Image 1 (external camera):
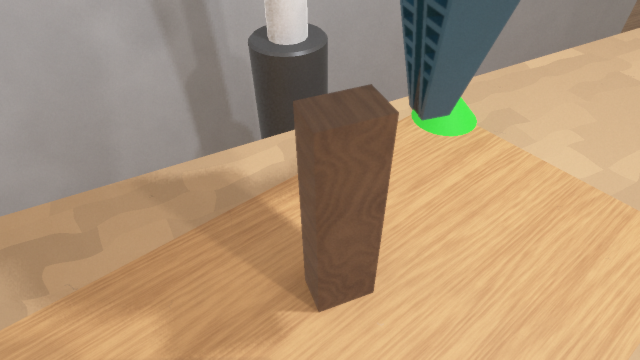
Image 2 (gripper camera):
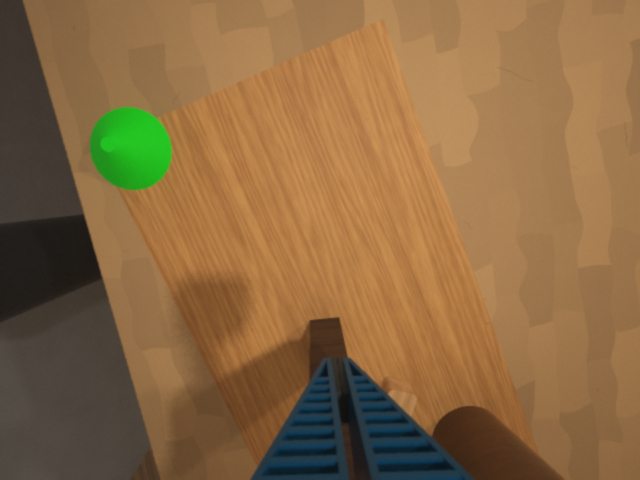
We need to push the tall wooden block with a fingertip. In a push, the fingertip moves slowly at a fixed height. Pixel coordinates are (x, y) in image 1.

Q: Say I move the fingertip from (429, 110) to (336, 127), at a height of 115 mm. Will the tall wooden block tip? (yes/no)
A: yes
